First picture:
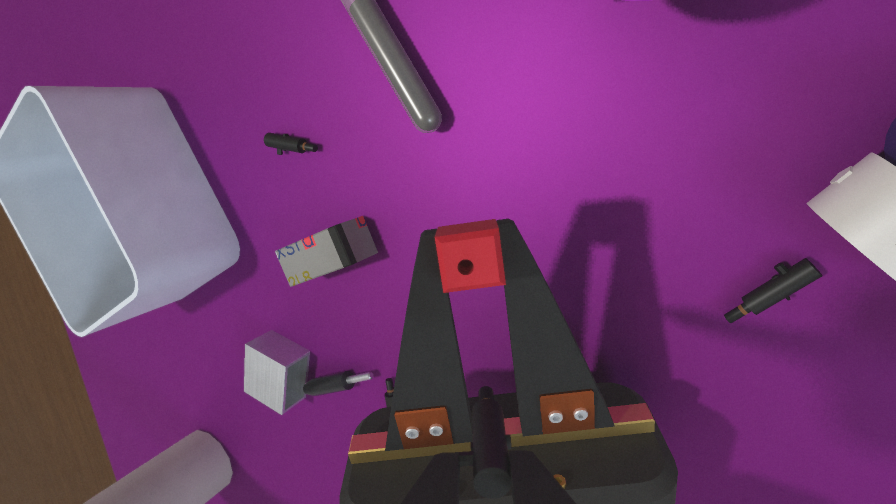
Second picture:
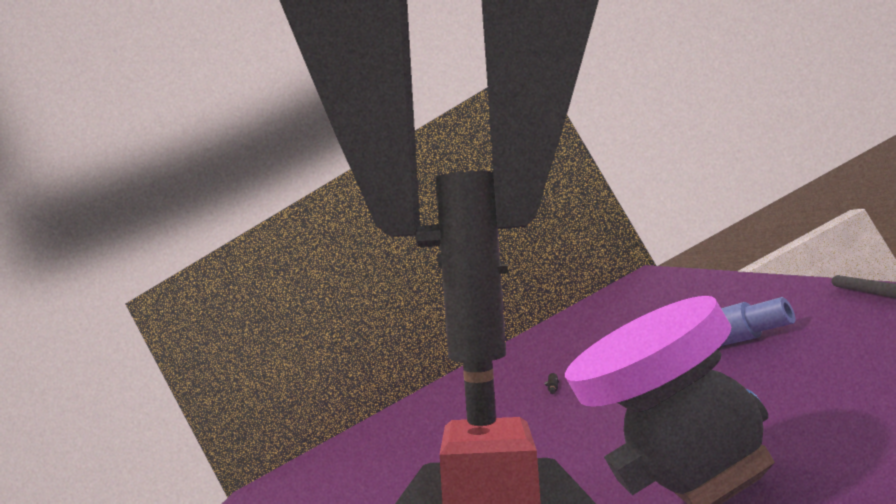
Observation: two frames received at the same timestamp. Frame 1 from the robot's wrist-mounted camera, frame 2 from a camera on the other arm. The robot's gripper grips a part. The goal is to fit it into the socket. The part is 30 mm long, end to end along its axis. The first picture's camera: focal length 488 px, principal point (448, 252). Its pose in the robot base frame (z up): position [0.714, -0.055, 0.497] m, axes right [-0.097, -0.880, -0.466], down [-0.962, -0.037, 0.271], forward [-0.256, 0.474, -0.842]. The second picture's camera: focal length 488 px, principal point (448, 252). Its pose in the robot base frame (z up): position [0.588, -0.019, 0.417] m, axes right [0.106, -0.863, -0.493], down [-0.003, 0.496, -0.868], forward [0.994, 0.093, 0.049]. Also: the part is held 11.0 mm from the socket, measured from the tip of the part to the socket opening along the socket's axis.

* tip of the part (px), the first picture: (485, 392)
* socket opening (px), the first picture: (465, 267)
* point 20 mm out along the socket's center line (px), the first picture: (465, 291)
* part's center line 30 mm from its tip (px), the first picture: (492, 481)
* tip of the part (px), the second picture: (481, 420)
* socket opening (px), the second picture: (478, 431)
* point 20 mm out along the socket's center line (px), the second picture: (471, 322)
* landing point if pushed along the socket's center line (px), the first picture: (484, 371)

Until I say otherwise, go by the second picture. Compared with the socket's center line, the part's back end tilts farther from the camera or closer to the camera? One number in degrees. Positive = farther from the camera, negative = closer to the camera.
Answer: -4

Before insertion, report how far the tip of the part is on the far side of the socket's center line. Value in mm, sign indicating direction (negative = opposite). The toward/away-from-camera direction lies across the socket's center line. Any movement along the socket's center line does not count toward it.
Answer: -29.6

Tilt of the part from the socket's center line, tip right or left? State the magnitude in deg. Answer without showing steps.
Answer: 0°

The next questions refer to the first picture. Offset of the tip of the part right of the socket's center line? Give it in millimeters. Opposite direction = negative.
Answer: 3.8

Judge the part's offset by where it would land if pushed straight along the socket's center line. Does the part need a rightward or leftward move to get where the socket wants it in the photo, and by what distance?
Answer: Leftward, 3.8 mm
